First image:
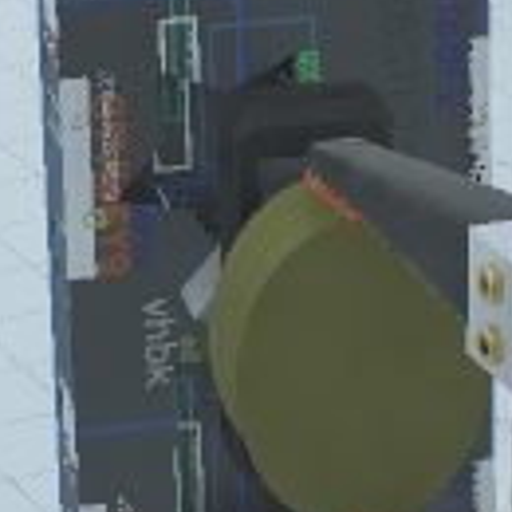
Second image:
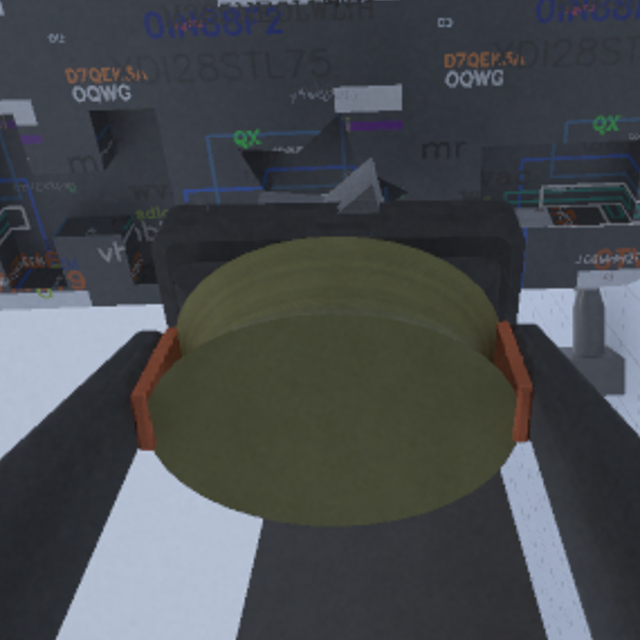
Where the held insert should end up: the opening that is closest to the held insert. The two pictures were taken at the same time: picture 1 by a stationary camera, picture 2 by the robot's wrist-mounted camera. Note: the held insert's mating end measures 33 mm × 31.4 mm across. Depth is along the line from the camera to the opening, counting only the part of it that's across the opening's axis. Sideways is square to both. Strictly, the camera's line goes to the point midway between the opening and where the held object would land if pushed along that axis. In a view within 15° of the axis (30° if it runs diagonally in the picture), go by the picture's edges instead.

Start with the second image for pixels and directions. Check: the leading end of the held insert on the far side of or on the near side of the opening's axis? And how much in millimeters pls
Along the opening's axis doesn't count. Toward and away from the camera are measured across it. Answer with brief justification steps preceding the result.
The second image: leading end at [344, 238], opening at [318, 195]
The first image: leading end at [284, 246], opening at [227, 154]
Let g be the gap along the axis, d the offset away from the second image's camera, and s the offset to the right in the second image
s ≈ 5.6 mm
In the second image it looks 7.0 mm out along the axis: 0.46 g + 0.89 d - 0.03 s = 7.0
In the first image it looks 16.3 mm out along the axis: 0.41 g - 0.54 d + 0.74 s = 16.3
Solving: g = 24.0 mm, d = -4.3 mm
So: Near side, 4.3 mm
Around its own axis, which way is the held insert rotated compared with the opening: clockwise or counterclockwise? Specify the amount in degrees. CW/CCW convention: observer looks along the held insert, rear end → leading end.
Clockwise, 1 degree
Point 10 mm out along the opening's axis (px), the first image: [241, 177]
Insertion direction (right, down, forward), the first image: [-0.16, -0.28, 0.95]
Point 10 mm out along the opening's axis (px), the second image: [315, 218]
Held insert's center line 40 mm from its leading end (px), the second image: [336, 386]
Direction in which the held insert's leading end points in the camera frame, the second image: [-0.02, -0.55, 0.84]
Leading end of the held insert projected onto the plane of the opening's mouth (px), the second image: [346, 179]
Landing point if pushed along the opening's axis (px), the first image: [249, 189]
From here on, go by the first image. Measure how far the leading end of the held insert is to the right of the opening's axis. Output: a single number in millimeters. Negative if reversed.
0.2
